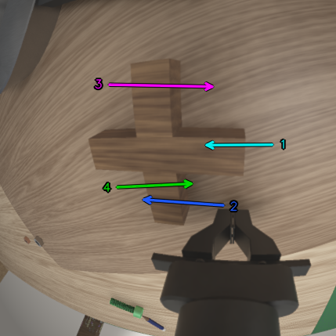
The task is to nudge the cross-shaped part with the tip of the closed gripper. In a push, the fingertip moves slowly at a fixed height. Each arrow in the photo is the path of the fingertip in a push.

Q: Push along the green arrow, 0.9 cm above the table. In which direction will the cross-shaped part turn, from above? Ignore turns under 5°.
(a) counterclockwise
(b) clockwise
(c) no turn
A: a
